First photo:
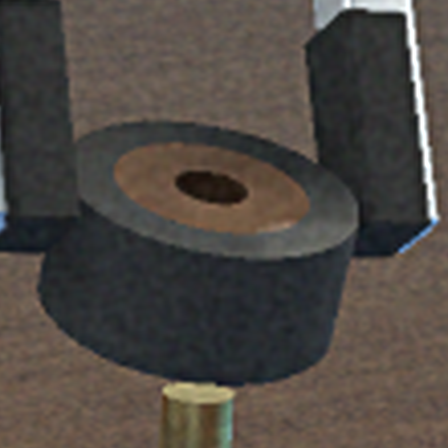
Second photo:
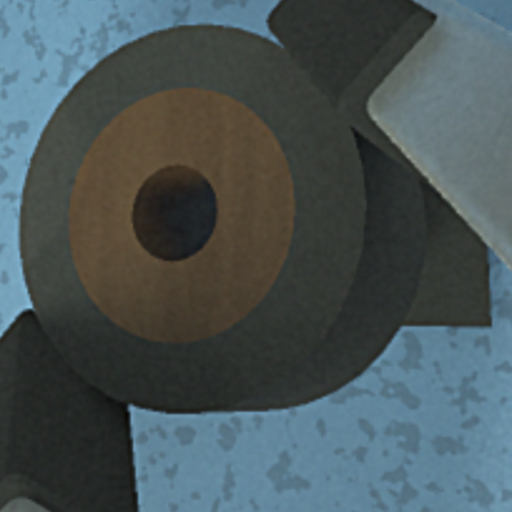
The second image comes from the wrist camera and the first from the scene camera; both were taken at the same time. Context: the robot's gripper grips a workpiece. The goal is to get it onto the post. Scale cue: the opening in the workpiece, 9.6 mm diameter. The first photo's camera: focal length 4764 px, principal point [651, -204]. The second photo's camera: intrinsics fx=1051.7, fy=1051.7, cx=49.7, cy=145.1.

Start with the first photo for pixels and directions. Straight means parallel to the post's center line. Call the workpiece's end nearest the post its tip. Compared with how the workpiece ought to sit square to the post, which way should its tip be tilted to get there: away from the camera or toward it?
Toward it
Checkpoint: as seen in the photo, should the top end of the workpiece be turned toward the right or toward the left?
left
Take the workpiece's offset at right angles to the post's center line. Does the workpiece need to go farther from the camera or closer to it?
Farther from the camera, by 0.9 mm.
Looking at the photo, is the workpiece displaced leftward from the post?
Yes
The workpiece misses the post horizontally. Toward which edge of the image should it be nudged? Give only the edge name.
right
